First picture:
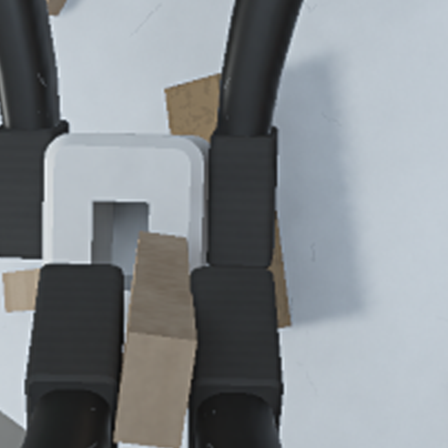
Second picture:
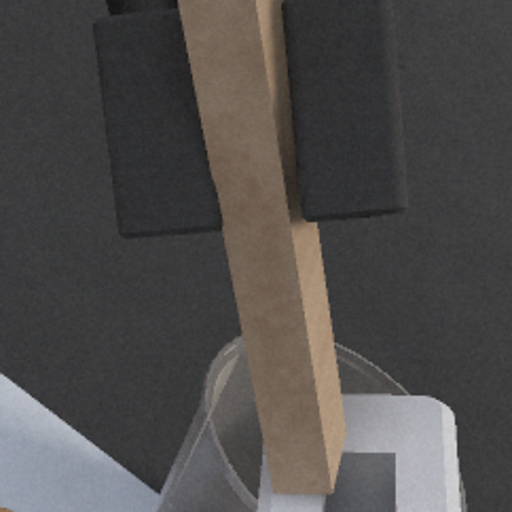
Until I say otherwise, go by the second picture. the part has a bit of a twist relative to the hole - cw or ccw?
cw

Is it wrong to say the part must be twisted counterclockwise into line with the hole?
No

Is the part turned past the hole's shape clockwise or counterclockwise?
clockwise

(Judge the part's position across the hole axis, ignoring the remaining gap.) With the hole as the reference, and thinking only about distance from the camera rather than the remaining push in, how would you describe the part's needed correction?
Closer to the camera

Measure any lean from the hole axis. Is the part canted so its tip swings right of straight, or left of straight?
Right

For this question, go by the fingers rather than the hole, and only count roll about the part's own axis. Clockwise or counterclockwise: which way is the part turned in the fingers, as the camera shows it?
clockwise

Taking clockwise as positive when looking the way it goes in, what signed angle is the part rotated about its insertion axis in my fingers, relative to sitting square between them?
7°

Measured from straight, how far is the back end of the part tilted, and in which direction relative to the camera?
5°, away from the camera

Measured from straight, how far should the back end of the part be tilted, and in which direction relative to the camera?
5°, toward the camera

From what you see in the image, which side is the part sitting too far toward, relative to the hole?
The left

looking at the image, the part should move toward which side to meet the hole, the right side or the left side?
the right side
